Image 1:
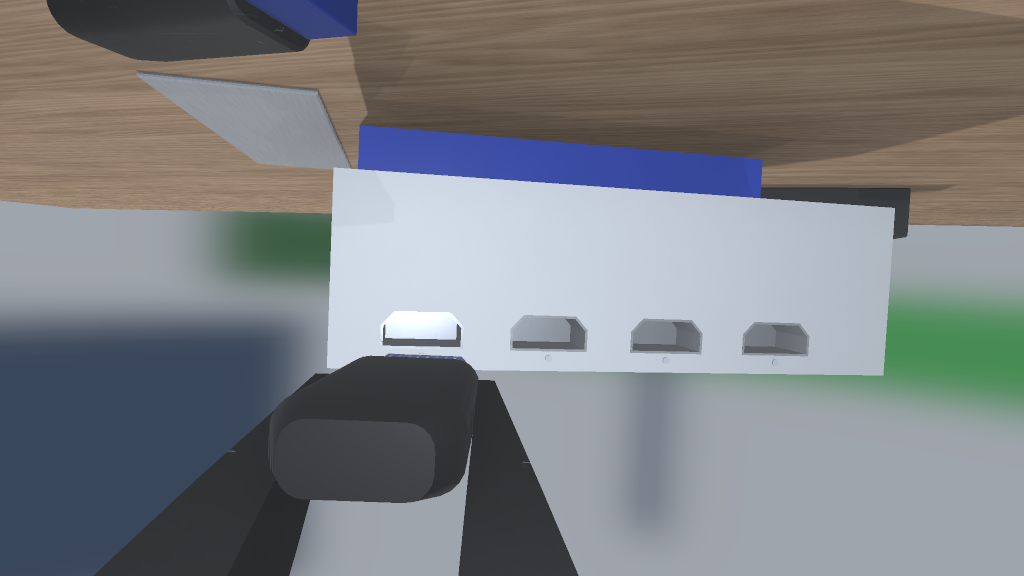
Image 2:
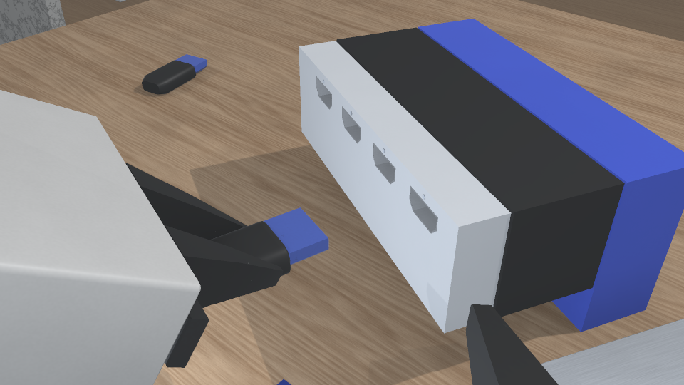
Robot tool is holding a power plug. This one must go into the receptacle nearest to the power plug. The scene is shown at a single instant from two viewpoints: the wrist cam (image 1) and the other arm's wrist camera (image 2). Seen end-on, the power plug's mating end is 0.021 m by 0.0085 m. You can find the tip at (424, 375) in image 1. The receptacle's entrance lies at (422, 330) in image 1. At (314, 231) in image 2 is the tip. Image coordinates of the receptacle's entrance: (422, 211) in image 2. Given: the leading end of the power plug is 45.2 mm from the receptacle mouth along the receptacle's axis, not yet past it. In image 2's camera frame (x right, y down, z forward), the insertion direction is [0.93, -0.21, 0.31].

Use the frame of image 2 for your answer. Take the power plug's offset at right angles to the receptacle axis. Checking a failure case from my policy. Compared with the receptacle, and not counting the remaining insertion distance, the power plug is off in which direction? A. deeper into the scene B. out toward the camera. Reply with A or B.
B

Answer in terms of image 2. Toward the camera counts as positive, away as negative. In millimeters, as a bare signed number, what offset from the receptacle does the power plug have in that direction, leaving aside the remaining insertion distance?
2.8

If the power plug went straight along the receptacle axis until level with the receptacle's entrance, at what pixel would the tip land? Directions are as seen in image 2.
(423, 204)

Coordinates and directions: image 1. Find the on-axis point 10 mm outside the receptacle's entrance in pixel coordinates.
(423, 334)

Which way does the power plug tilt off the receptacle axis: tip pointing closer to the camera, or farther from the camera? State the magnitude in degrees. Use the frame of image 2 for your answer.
6° farther

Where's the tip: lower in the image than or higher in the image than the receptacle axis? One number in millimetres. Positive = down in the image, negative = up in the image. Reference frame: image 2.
-2.7

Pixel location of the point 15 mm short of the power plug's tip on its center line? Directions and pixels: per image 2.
(278, 245)

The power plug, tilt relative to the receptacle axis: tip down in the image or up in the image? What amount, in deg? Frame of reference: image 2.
7° up

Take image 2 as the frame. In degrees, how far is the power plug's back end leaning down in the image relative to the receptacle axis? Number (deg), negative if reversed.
7

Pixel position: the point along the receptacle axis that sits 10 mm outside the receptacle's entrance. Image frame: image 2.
(399, 217)

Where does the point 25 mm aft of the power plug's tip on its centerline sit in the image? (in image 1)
(402, 402)

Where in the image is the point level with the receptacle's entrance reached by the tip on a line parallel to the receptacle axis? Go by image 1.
(420, 344)
